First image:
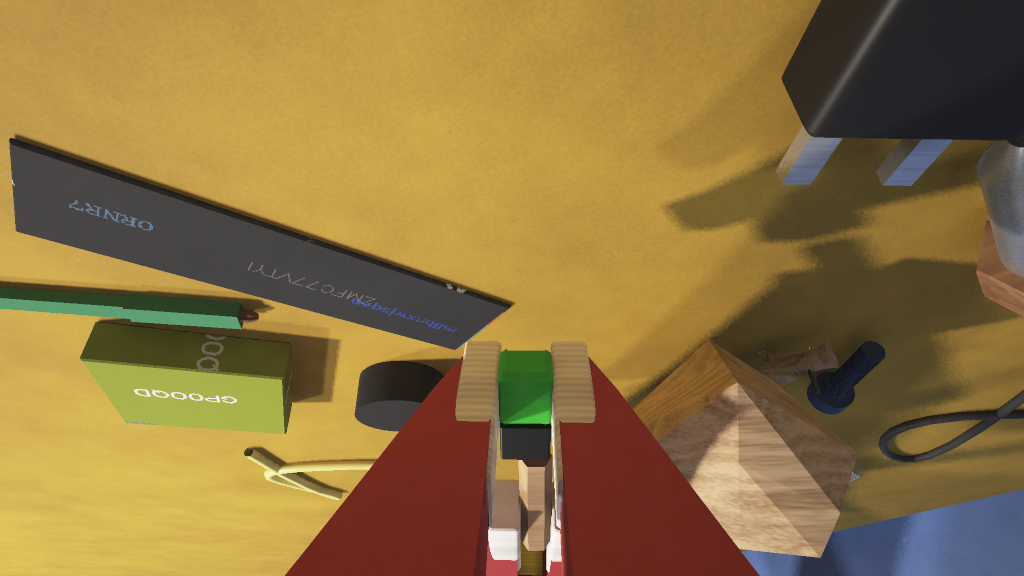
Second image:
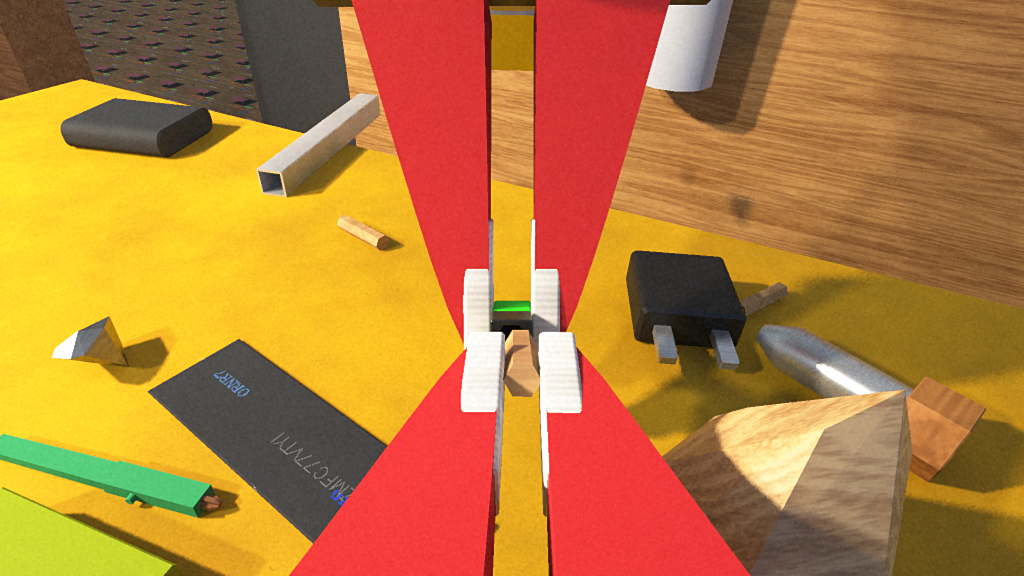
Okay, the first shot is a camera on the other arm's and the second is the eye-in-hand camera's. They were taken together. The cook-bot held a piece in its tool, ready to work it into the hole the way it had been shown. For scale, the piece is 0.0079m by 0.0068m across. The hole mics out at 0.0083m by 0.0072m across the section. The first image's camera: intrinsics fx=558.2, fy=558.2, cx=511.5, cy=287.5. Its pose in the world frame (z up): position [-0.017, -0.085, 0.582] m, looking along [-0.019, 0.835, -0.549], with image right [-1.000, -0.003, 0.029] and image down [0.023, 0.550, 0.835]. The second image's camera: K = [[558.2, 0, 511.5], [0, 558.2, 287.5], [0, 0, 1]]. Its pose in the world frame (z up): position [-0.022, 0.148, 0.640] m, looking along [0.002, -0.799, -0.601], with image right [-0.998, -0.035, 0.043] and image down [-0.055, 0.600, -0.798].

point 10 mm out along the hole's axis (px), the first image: (525,474)
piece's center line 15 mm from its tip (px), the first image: (535,500)
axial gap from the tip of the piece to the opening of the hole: 3.8 mm
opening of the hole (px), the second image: (511,338)
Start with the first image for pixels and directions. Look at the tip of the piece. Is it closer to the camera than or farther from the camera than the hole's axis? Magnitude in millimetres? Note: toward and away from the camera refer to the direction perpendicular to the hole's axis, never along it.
0.1 mm farther
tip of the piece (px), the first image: (535,455)
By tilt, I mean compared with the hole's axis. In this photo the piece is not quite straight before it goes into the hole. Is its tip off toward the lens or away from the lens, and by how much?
Away from the lens, 2°
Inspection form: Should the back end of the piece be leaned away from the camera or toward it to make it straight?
The back end should be leaned 2° away from the camera.
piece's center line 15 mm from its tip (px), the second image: (521,360)
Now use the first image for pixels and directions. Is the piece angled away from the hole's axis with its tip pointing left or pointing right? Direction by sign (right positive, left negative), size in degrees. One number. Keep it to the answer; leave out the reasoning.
-1
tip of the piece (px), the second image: (520,343)
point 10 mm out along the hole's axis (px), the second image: (510,350)
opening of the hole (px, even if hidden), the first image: (525,444)
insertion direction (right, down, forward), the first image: [-0.01, -0.85, -0.52]
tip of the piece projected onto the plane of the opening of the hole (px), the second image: (520,338)
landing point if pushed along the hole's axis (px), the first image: (535,443)
